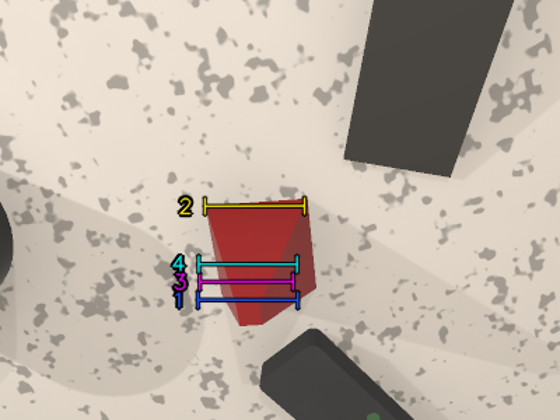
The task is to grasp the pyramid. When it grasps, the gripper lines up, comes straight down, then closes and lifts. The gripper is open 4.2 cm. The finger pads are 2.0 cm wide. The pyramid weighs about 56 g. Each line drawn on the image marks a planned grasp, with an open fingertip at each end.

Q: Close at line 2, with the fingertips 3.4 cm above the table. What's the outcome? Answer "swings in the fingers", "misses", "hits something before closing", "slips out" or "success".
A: misses
